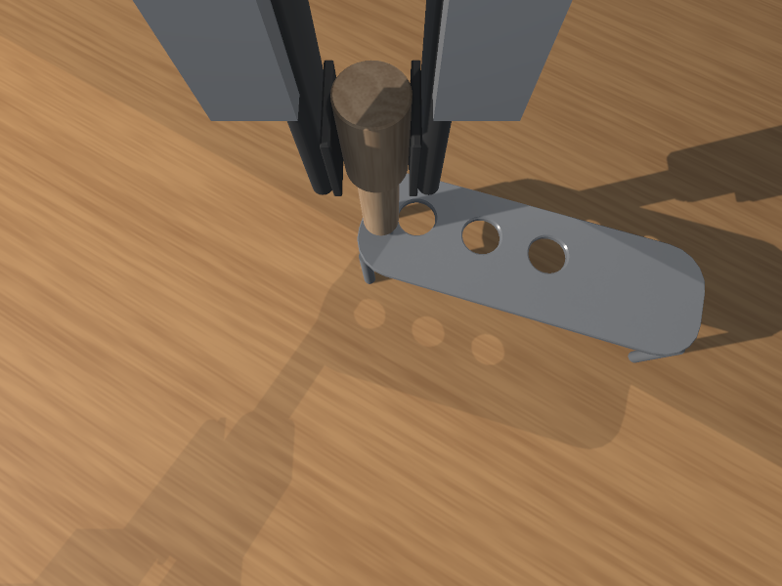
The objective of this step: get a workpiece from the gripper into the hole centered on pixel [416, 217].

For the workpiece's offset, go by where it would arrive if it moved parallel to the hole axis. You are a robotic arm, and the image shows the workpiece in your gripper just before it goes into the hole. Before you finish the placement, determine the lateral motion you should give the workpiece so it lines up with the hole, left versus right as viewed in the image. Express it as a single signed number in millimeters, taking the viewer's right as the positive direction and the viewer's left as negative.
+14 mm
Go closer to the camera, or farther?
Farther.
